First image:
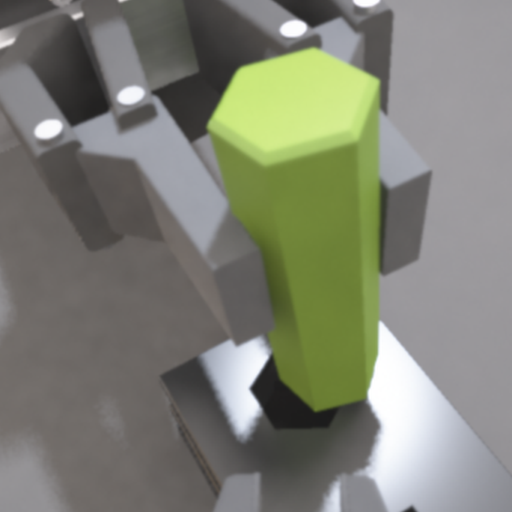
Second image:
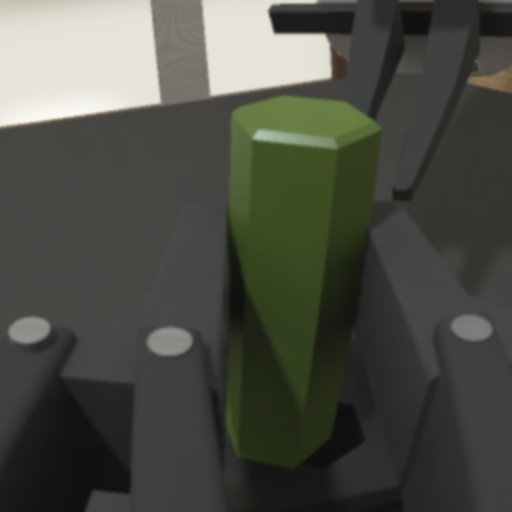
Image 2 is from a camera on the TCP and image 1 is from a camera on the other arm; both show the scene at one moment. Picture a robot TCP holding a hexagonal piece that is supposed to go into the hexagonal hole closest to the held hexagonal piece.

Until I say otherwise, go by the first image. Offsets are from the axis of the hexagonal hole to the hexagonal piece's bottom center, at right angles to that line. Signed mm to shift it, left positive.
6 mm

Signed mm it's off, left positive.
-6 mm

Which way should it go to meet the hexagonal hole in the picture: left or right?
Left

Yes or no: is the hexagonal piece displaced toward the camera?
No

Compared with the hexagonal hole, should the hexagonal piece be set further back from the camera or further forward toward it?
Further forward

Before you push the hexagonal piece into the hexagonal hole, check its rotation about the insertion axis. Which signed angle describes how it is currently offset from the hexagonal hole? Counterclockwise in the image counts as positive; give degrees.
+10°

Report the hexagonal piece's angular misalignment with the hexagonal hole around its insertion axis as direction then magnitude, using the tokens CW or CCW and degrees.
CCW 10

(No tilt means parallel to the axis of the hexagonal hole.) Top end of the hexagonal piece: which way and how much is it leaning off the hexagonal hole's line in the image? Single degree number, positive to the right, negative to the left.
-8°
